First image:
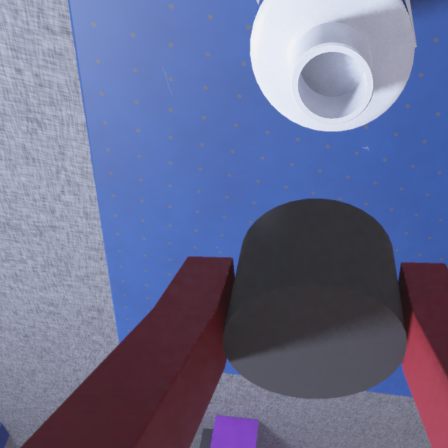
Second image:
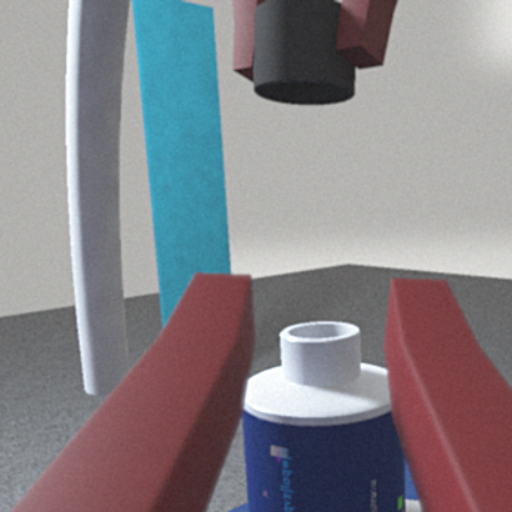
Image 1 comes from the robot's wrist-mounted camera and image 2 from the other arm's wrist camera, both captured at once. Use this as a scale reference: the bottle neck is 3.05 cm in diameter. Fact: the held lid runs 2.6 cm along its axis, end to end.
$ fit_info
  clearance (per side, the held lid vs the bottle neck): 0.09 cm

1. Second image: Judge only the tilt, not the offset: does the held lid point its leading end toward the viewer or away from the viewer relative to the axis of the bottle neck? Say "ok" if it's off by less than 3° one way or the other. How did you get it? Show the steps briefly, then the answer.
Leading end at [304, 94]
20 mm back along its center line: [305, 35]
If it were straight, that would be at [302, 34]
The difference has a component of 1.2 px away from the viewer
At about 0.75 px/mm, that's 1.2 / 0.75 = 1.6 mm
Its tail end leans asin(1.6 / 20) = 5° that way, so its leading end points toward the viewer
Final answer: toward
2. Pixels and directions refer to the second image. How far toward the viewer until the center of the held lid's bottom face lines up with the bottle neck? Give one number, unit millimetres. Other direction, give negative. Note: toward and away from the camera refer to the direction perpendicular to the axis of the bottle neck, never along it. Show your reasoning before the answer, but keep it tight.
The second image: leading end at [304, 94], bottle neck at [320, 330]
The first image: leading end at [317, 261], bottle neck at [332, 87]
Let g be the gap along the axis, d the offset away from the second image's camera, and s the offset to the right in the second image
s ≈ -2.4 mm
In the second image it looks 85.4 mm out along the axis: 0.97 g + 0.23 d = 85.4
In the first image it looks 38.4 mm out along the axis: 0.46 g - 0.75 d - 0.48 s = 38.4
Solving: g = 87.1 mm, d = 3.8 mm
Final answer: 3.8
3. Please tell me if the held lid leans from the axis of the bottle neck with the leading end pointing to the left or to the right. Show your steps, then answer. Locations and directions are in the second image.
Leading end at [304, 94]
20 mm back along its center line: [305, 35]
If it were straight, that would be at [302, 34]
The difference has a component of 3.3 px to the right
At about 2.82 px/mm, that's 3.3 / 2.82 = 1.2 mm
Its tail end leans asin(1.2 / 20) = 3° that way, so its leading end points to the left
Final answer: left
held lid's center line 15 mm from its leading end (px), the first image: [316, 307]
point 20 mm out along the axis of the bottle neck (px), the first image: [332, 117]
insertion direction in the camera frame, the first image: [0.00, -0.77, 0.64]
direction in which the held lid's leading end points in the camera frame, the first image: [0.00, -0.70, 0.71]
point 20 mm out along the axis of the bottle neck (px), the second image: [318, 279]
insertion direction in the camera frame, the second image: [0.03, 0.98, 0.20]
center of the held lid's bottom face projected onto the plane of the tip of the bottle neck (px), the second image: [314, 328]
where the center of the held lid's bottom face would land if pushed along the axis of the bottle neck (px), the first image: [321, 82]
